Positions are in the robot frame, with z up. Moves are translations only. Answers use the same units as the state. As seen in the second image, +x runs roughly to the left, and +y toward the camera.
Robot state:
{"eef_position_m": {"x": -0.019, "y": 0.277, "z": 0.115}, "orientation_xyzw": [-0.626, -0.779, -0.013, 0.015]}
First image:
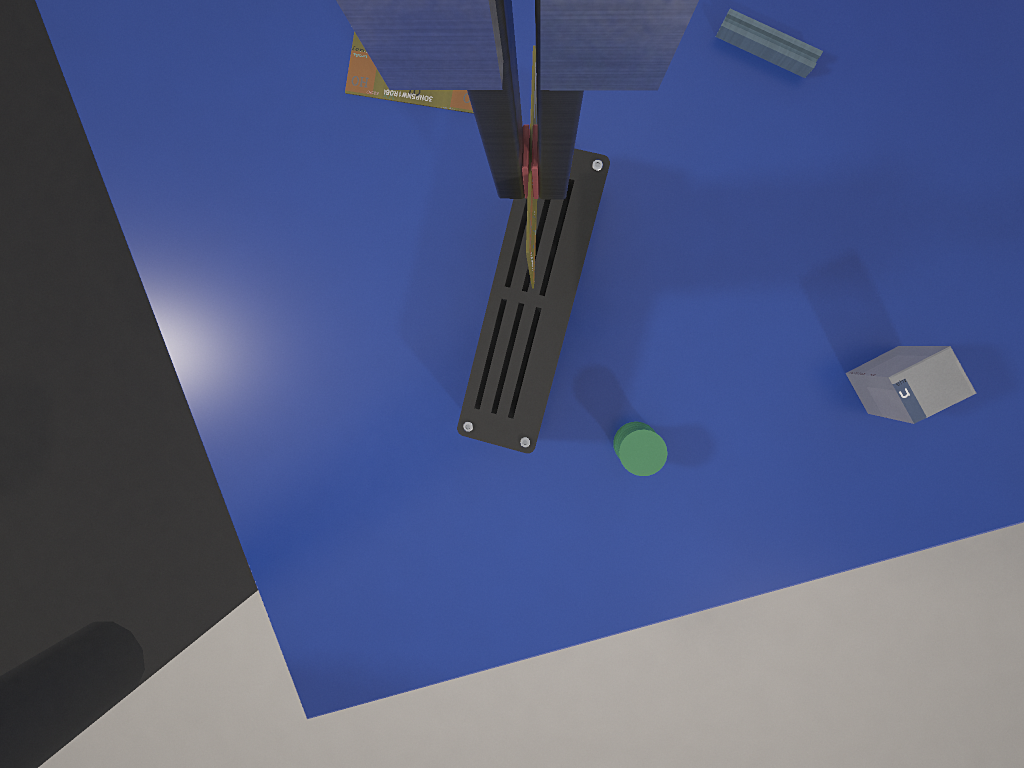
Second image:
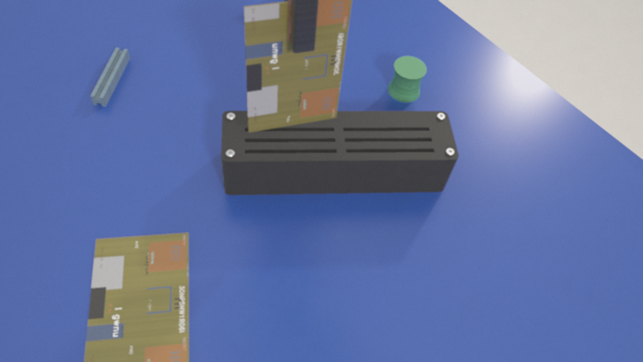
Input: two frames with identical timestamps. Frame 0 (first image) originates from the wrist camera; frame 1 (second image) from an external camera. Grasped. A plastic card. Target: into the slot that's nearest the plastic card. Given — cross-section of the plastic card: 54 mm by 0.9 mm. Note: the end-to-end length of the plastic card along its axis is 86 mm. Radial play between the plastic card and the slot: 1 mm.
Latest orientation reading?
[-0.626, -0.779, -0.013, 0.015]
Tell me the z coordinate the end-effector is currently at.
0.115 m
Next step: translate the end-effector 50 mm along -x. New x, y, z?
{"x": -0.069, "y": 0.277, "z": 0.115}
